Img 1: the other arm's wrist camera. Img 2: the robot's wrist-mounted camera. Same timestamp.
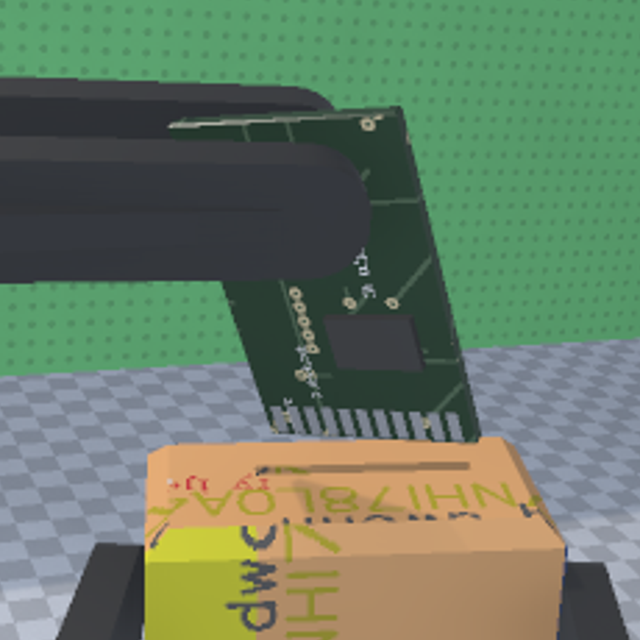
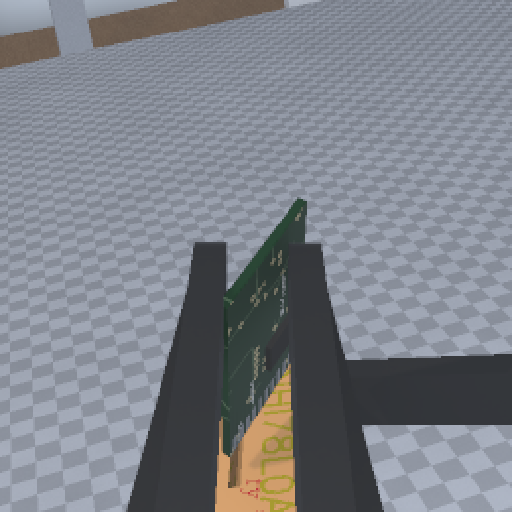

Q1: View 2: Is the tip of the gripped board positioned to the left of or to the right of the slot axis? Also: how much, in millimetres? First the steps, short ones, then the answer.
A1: Leading end at [262, 398], slot at [238, 434]
Gap along the axis ≈ 6.6 mm
Pushed straight in, it lands at [268, 430]
Its miss has a component of 30.7 px to the right
Scale that way ≈ 5.88 px/mm
Offset = 30.7 / 5.88 = 5.2 mm
So: right, 5.2 mm

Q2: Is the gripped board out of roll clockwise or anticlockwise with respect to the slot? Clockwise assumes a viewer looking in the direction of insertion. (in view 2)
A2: clockwise

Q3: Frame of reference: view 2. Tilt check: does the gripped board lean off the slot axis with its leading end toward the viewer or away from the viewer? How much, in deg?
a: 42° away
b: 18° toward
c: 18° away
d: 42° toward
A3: c

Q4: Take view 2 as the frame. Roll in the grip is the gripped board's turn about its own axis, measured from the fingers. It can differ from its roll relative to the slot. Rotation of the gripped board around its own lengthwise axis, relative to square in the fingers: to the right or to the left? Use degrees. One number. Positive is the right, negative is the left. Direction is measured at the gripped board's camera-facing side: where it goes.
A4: -30

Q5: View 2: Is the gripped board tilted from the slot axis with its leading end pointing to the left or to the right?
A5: left
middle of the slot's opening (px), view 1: [363, 468]
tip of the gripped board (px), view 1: [374, 434]
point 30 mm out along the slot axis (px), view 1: [375, 206]
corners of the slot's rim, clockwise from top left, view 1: [254, 466], [468, 461], [471, 469], [255, 475]
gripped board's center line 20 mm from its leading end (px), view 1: [327, 276]
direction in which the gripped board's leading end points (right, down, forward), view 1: [0.23, 0.83, 0.50]
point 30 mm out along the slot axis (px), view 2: [208, 285]
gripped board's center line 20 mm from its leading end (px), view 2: [263, 324]
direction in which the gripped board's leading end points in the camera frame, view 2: [-0.02, 0.80, 0.60]
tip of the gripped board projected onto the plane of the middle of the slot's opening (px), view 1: [371, 490]

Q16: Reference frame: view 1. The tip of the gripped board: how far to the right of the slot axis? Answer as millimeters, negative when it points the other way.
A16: 1.0

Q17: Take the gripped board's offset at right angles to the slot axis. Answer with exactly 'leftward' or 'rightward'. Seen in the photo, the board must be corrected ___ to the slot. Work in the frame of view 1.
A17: leftward
